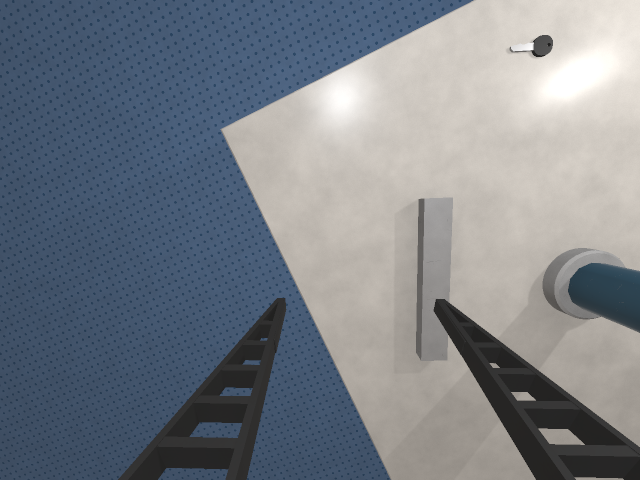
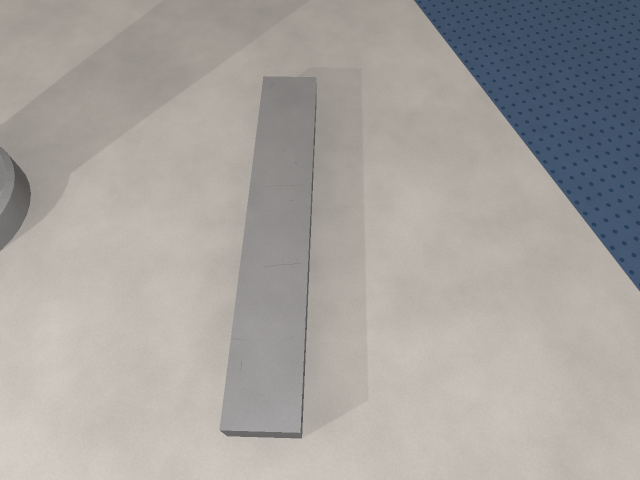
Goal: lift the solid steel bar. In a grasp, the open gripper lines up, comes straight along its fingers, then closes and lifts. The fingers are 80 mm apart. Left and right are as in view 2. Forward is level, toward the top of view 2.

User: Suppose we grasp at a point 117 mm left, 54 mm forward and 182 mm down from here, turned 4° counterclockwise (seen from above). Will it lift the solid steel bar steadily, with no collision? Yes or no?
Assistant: Yes
